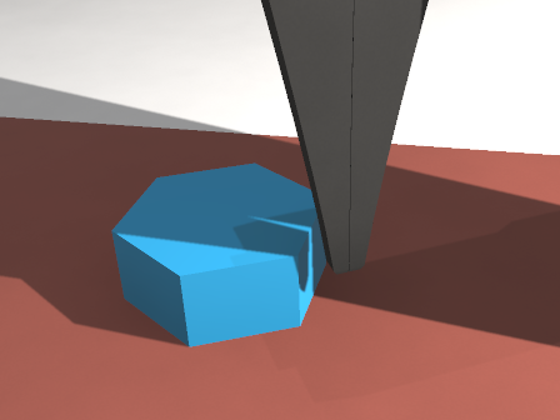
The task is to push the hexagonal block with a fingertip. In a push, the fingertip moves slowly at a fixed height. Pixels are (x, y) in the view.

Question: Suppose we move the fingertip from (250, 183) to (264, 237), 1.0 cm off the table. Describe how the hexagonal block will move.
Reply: It slides, and turns clockwise by about 10° (seen from above).

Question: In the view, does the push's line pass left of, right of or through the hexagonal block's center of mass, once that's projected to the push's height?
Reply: Right of it

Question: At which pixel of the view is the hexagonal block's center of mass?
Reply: (224, 247)

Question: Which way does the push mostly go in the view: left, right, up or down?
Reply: down
